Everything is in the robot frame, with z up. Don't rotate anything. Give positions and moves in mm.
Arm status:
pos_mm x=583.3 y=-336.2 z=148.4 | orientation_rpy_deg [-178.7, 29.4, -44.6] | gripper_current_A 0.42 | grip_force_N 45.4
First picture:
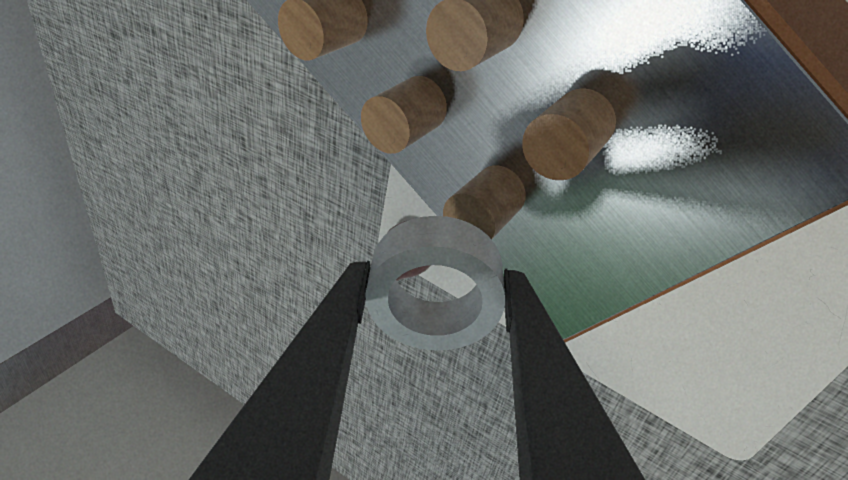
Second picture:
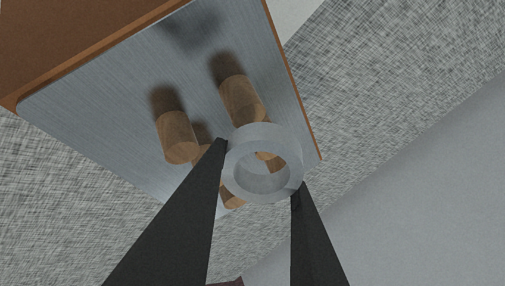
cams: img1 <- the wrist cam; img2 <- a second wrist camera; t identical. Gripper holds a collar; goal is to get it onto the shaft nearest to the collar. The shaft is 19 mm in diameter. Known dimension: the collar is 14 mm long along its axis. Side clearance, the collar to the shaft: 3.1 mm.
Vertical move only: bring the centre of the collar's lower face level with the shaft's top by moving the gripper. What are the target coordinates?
x=583.3 y=-336.2 z=122.0
